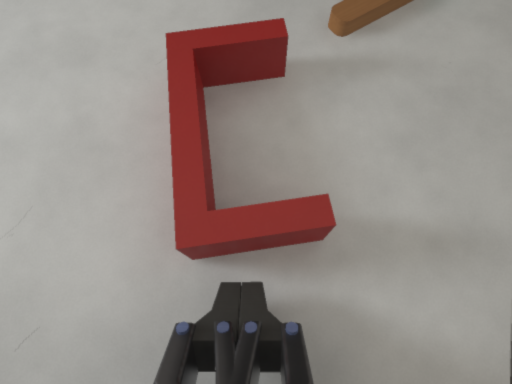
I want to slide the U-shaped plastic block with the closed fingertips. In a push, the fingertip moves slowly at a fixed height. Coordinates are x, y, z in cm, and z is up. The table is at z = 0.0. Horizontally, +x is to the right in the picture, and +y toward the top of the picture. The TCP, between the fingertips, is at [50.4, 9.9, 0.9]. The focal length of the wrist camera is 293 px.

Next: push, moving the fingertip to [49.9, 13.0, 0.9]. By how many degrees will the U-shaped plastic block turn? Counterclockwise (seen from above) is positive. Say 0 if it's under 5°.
0
